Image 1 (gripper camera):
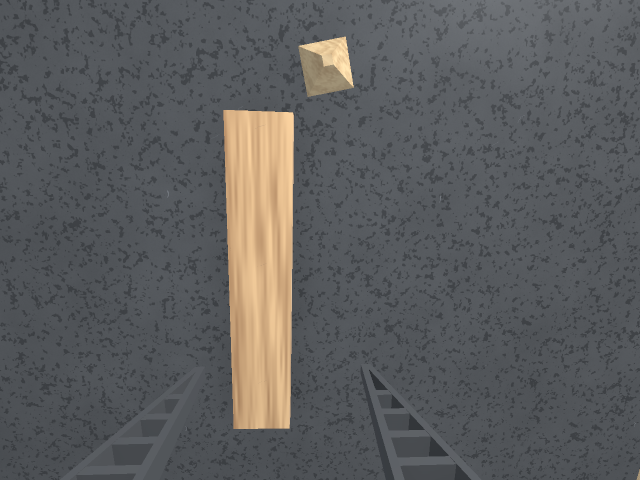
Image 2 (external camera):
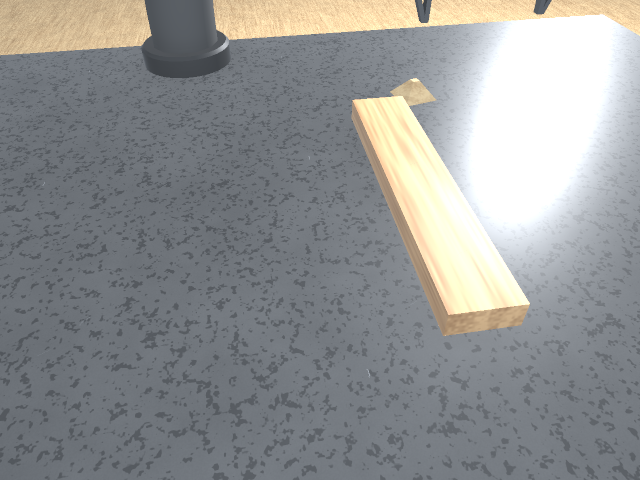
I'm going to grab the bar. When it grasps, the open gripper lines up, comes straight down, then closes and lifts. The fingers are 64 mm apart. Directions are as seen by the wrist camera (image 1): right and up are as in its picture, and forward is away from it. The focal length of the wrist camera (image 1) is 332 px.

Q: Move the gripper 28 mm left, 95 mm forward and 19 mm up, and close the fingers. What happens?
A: The fingers miss it, and close on air.
